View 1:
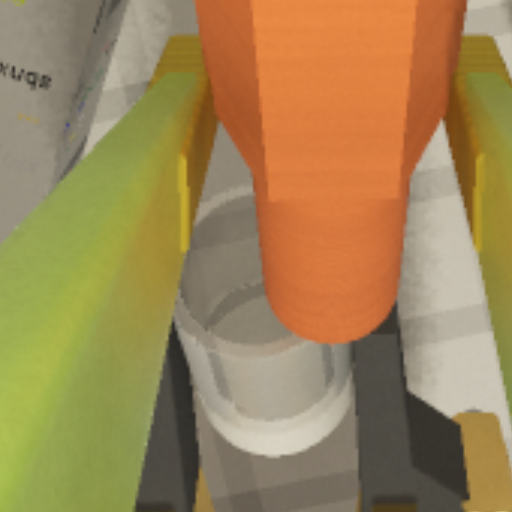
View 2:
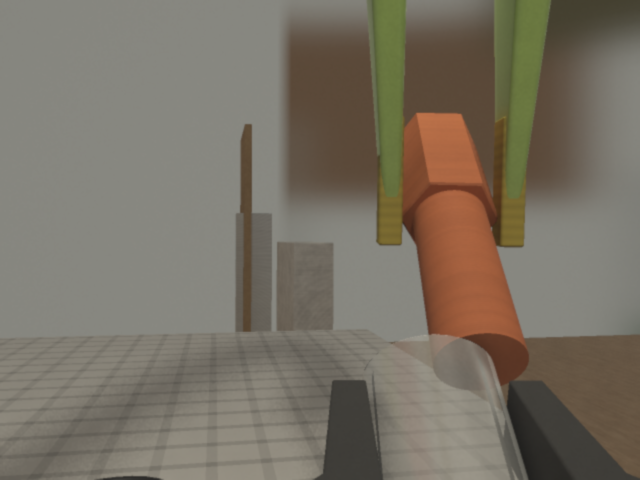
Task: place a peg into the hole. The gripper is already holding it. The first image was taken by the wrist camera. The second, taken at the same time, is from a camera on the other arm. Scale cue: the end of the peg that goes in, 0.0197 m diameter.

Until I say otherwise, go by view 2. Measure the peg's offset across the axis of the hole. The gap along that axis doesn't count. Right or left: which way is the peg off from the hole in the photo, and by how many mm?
Right, 11.3 mm

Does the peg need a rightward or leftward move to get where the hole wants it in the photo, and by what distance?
Leftward, 11.3 mm

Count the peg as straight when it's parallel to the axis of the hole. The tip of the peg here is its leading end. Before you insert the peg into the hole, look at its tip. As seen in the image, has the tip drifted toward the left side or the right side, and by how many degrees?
The left side, 2.6 degrees

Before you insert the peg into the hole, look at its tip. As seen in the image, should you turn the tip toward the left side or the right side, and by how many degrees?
The right side, 2.6 degrees

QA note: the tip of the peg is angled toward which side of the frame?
Left
